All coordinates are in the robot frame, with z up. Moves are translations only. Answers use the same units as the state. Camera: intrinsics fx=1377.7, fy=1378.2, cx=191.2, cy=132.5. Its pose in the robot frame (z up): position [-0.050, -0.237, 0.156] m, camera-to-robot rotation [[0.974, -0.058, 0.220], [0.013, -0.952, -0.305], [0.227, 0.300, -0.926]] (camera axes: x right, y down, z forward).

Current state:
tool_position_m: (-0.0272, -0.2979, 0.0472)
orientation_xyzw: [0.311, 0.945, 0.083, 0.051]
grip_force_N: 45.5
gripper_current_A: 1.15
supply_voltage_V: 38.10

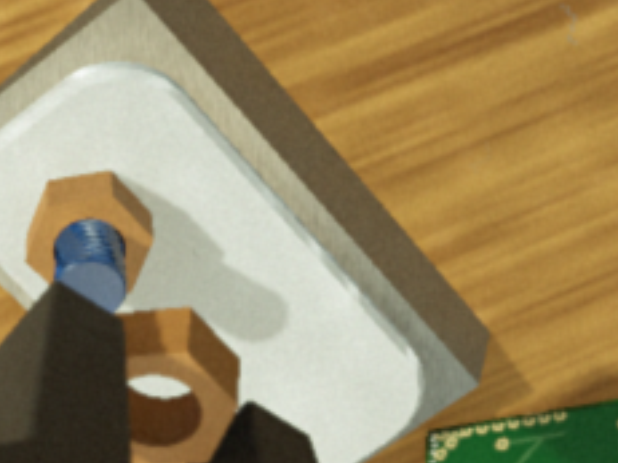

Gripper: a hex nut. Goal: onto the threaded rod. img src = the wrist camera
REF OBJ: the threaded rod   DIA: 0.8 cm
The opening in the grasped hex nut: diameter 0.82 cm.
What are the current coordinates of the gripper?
(-0.0272, -0.2979, 0.0472)

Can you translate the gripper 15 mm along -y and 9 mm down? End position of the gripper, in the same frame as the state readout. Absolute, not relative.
(-0.0272, -0.3129, 0.0382)
